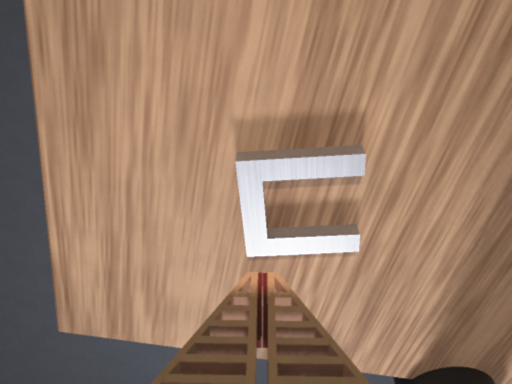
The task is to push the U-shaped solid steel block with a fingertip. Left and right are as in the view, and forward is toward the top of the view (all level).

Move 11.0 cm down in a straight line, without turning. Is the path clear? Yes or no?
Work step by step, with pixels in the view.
Path of the gripper's tip: [262, 276] to [264, 121]
Height above the table: 14.4 cm to 3.4 cm
Nothing is in the way.
Answer: Yes
